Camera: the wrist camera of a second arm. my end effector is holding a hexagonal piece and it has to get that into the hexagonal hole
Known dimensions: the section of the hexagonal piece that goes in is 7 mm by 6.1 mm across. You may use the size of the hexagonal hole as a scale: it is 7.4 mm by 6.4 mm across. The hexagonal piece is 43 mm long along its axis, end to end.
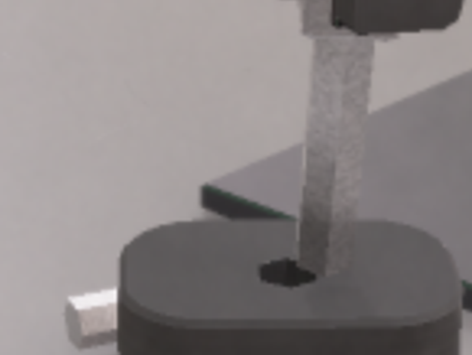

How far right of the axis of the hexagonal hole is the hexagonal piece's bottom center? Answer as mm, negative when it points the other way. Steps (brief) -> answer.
Bottom at [323, 257], hexagonal hole at [288, 272]
Gap along the axis ≈ 2.2 mm
Pushed straight in, it lands at [322, 275]
Its miss has a component of 34.4 px right
Scale that way ≈ 9.05 px/mm
Offset = 34.4 / 9.05 = 3.8 mm
So: 3.8
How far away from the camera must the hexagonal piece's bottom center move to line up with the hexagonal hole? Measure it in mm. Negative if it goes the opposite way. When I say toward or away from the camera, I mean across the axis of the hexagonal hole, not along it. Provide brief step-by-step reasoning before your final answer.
Bottom at [323, 257], hexagonal hole at [288, 272]
Gap along the axis ≈ 2.2 mm
Pushed straight in, it lands at [322, 275]
Its miss has a component of 2.3 px closer to the camera
Scale that way ≈ 4.02 px/mm
Offset = 2.3 / 4.02 = 0.6 mm
So: 0.6
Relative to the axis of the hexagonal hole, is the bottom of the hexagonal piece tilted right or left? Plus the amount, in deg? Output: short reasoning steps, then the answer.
Bottom at [323, 257]
20 mm back along its center line: [337, 102]
If it were straight, that would be at [328, 87]
The difference has a component of 9.6 px right
At about 9.4 px/mm, that's 9.6 / 9.4 = 1.0 mm
Its top leans asin(1.0 / 20) = 3° that way, so its bottom points left
So: left, 3°
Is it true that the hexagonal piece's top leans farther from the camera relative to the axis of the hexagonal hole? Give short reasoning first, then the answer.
If it were straight, the hexagonal piece would be seen about 65° from end-on
It's seen about 55° from end-on
Its top leans 65 - 55 = 10° closer to the camera, so its bottom points farther from the camera
So: no
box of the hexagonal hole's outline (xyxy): [258, 258, 318, 286]
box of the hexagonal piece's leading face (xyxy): [295, 240, 351, 276]
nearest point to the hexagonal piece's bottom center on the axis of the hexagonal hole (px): [288, 254]
